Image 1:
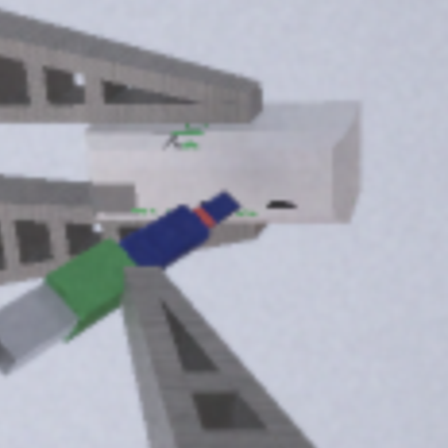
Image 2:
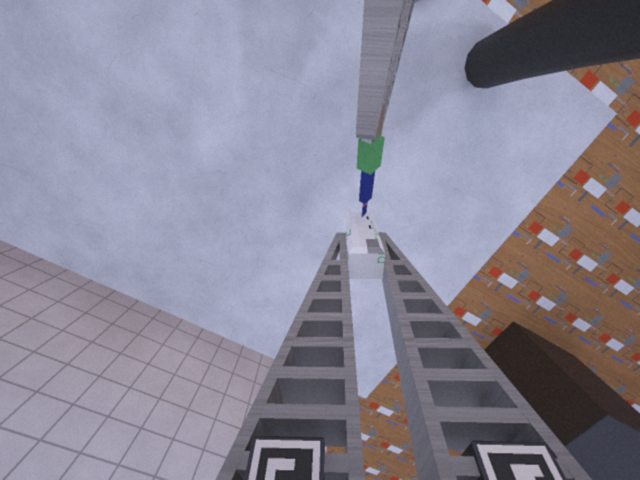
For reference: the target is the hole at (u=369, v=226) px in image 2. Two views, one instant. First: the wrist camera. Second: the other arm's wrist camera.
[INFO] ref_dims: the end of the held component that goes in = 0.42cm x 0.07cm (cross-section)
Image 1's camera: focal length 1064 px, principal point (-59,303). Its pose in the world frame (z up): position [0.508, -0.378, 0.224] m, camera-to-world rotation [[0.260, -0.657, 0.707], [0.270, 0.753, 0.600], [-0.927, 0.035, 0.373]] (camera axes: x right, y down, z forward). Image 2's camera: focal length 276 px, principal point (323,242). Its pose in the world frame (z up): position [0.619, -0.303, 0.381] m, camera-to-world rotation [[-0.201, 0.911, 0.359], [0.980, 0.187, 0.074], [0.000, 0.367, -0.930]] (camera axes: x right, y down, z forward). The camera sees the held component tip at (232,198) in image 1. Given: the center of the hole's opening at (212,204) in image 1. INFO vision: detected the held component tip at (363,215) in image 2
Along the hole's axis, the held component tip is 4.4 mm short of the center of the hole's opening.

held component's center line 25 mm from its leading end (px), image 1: (136,259)
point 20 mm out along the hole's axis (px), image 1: (180,256)
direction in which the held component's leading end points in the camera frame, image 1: [0.73, -0.41, 0.55]
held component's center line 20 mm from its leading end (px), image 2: (366,184)
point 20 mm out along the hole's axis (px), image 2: (372,188)
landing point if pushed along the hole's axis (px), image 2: (363,223)
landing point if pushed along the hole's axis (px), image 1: (238,188)
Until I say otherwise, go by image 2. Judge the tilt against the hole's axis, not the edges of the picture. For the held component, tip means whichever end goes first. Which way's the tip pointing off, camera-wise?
Away from the camera.
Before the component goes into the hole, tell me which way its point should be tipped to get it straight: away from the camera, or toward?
Toward
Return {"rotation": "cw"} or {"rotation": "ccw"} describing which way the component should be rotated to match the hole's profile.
{"rotation": "ccw"}
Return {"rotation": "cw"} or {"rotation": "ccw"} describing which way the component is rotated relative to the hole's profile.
{"rotation": "cw"}
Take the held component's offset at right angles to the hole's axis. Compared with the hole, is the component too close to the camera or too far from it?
Too far
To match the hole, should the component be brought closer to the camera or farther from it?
Closer
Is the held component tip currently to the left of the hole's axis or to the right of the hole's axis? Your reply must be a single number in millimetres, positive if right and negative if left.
-3.5
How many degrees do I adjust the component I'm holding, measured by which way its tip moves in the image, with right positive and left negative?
2°
